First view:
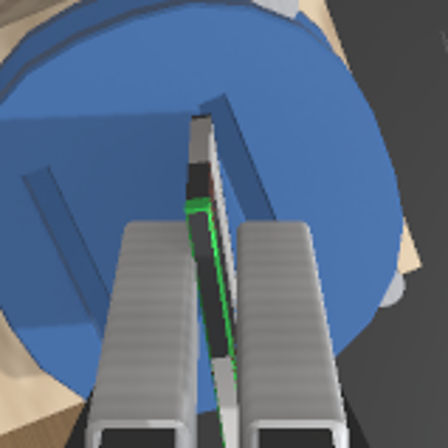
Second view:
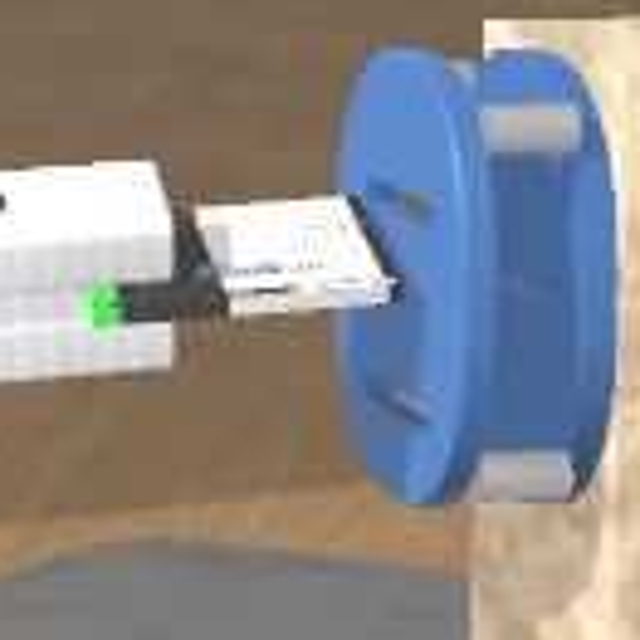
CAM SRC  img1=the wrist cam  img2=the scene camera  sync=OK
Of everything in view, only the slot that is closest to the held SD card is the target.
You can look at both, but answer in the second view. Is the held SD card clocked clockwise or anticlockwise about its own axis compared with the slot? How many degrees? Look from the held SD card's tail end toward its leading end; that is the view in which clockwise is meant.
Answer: 13 degrees clockwise

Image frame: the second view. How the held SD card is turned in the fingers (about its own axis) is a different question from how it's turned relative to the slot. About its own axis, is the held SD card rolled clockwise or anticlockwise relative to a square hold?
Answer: Anticlockwise

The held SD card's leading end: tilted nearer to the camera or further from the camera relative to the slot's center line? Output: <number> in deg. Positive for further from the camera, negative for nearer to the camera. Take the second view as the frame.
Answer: -6
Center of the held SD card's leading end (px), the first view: (217, 220)
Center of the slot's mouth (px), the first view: (251, 201)
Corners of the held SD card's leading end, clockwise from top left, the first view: (191, 115), (210, 112), (243, 320), (224, 323)
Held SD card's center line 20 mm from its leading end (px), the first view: (217, 288)
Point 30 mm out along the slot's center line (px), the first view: (295, 323)
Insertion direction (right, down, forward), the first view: [-0.11, -0.37, 0.92]
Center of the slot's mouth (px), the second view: (399, 206)
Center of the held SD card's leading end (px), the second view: (382, 247)
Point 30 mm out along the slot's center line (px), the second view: (115, 212)
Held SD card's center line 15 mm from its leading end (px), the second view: (238, 259)
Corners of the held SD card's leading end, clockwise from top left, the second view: (360, 195), (404, 282), (404, 301), (360, 213)
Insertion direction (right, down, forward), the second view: [0.97, 0.01, 0.26]
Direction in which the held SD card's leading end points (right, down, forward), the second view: [0.98, -0.06, 0.16]
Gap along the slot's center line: 1.7 mm
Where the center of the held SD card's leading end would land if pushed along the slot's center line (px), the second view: (398, 246)
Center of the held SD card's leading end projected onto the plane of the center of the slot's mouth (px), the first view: (216, 214)
